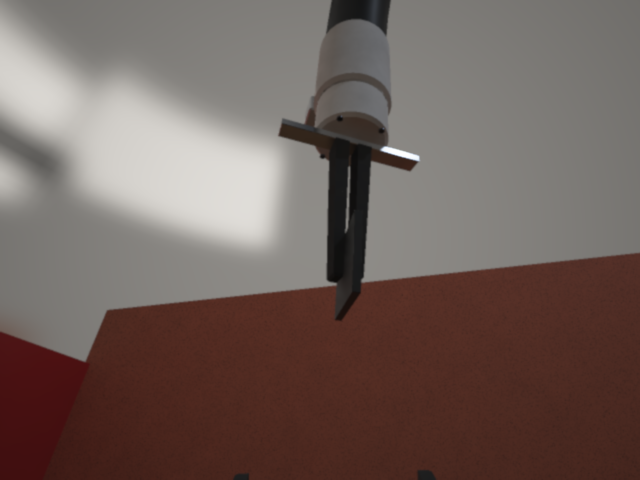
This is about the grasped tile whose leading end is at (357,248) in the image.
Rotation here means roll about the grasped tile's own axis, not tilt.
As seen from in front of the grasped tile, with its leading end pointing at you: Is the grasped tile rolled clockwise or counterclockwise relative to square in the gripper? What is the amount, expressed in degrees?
0.0 degrees
